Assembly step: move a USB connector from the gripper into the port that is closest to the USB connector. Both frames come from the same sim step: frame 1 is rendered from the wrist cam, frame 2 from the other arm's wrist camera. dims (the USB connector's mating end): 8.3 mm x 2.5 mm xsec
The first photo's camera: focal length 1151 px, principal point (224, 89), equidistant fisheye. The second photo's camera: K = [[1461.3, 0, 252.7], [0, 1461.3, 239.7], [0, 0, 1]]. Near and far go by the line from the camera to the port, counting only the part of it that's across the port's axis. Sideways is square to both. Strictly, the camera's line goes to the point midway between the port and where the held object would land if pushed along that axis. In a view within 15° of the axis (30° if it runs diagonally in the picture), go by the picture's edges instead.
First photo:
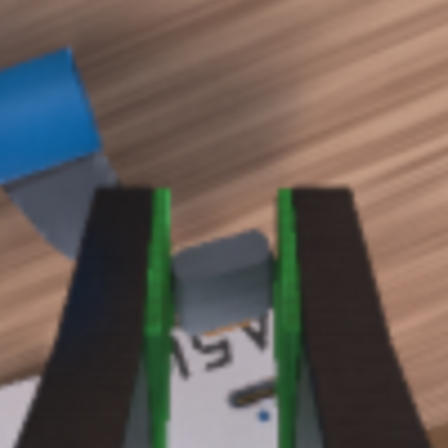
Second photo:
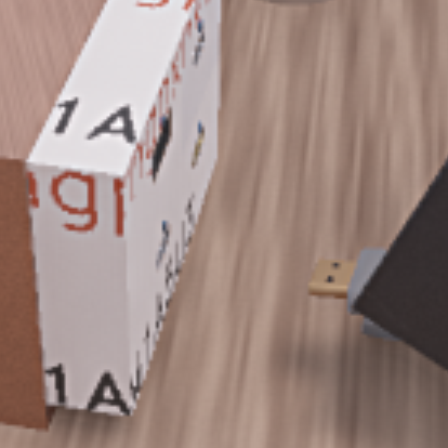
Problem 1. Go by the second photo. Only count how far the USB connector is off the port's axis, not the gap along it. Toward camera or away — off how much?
1.6 mm away from the camera.
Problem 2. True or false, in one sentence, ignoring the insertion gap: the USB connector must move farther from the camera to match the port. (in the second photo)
False, it must not move farther from the camera.
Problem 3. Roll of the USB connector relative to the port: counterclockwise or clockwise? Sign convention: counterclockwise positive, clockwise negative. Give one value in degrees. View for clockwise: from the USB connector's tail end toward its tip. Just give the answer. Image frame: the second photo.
-2
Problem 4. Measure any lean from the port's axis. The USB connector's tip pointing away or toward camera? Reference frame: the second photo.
away
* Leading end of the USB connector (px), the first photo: (226, 324)
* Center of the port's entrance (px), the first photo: (255, 393)
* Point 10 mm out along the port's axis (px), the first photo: (247, 372)
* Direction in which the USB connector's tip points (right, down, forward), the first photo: [0.02, 0.47, 0.88]
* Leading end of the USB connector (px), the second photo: (313, 276)
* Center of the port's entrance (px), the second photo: (163, 246)
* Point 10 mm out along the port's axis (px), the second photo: (222, 255)
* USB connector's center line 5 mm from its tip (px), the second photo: (343, 279)
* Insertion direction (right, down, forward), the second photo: [-0.98, -0.14, 0.12]
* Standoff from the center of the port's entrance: 25.1 mm
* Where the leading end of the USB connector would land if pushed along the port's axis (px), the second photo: (163, 255)
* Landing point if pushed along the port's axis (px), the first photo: (250, 382)
